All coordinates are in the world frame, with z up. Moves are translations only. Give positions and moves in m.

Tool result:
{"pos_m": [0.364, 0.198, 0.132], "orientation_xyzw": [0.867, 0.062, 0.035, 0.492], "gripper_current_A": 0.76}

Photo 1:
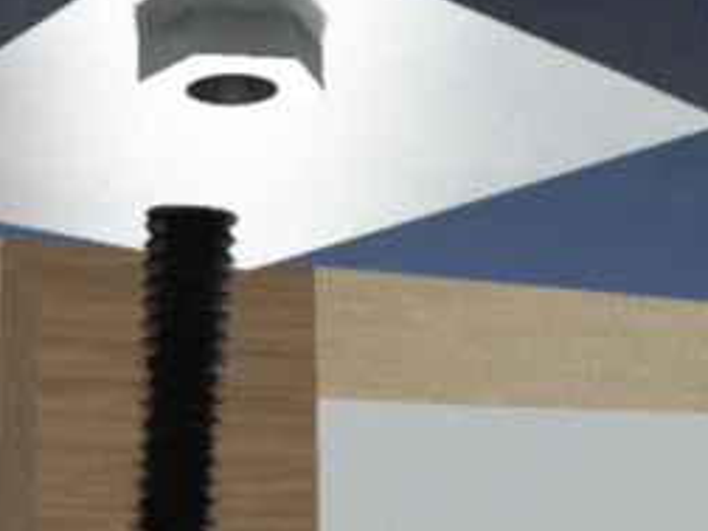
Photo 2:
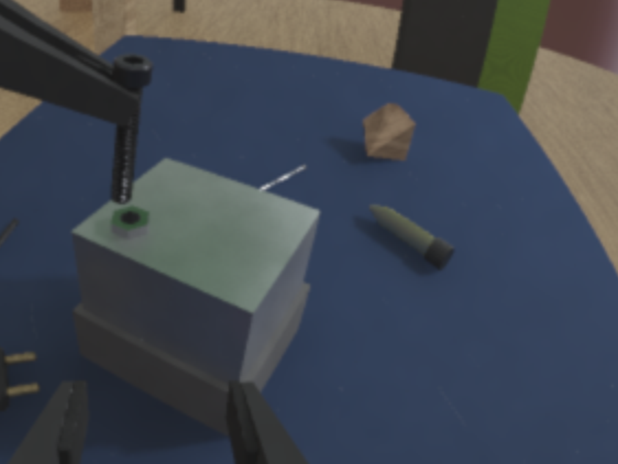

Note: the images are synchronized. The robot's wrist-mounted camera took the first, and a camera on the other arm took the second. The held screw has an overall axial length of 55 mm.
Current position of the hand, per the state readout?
[0.364, 0.198, 0.132]
